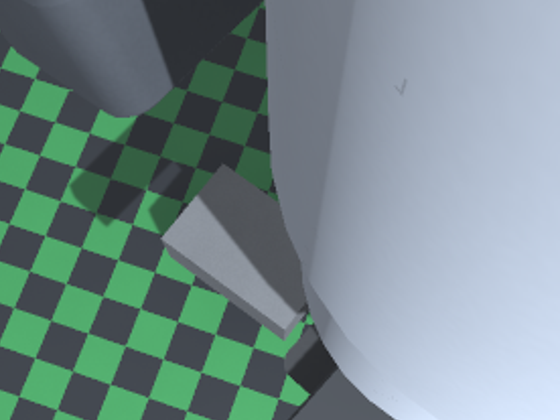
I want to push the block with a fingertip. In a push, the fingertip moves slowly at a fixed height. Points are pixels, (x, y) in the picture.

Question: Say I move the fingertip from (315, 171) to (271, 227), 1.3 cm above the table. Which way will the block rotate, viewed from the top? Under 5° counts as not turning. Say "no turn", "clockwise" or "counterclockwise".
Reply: no turn
